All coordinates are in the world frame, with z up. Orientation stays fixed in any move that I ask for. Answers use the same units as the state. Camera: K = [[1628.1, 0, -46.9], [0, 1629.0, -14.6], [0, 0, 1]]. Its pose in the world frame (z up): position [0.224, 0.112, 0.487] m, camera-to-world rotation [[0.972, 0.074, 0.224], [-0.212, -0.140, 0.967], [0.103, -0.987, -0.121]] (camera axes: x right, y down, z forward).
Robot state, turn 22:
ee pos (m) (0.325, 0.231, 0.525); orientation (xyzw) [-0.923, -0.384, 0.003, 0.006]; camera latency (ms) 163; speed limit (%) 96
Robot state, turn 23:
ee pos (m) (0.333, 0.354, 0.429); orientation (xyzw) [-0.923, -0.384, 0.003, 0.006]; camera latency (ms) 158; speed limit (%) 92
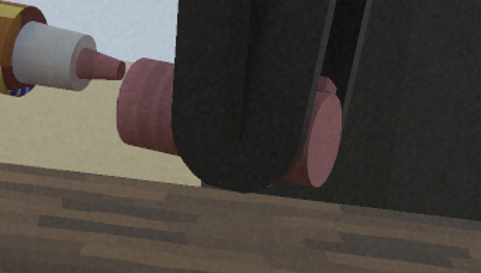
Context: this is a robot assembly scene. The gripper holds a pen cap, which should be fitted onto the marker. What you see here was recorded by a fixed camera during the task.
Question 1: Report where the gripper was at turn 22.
(0.325, 0.231, 0.525)

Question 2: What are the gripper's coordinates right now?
(0.333, 0.354, 0.429)

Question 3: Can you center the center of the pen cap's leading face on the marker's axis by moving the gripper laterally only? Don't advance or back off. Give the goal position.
(0.333, 0.354, 0.434)
